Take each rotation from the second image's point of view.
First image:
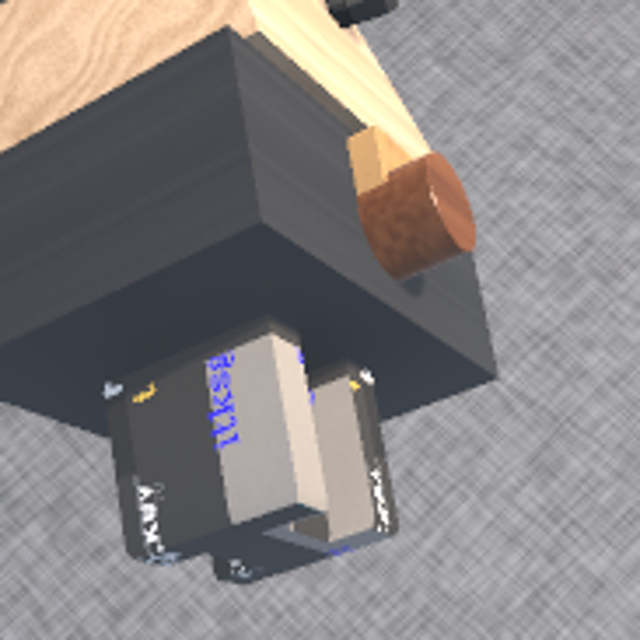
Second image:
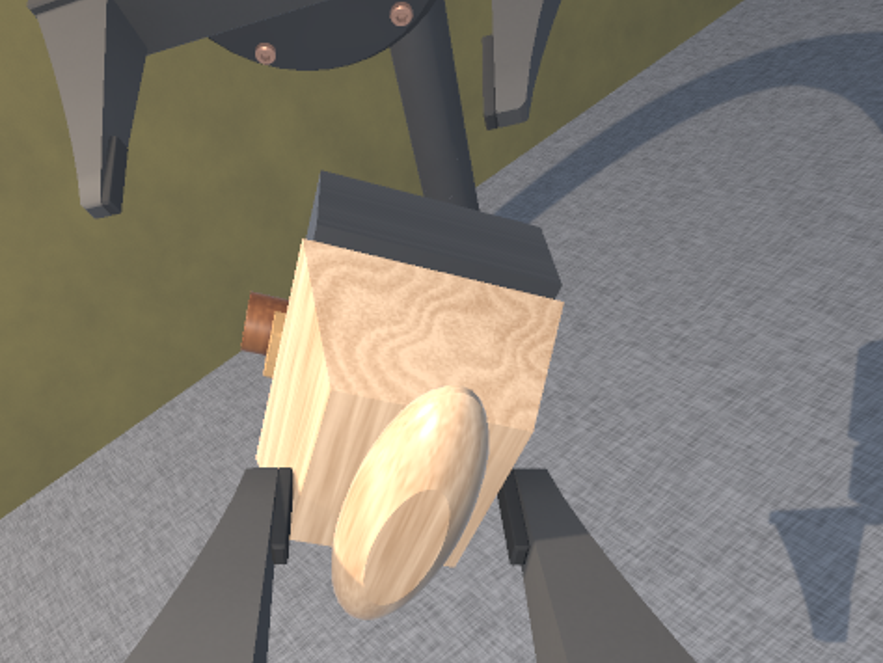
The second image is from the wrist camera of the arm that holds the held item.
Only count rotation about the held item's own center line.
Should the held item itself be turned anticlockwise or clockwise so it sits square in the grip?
Anticlockwise
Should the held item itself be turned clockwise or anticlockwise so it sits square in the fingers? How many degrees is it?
14° anticlockwise
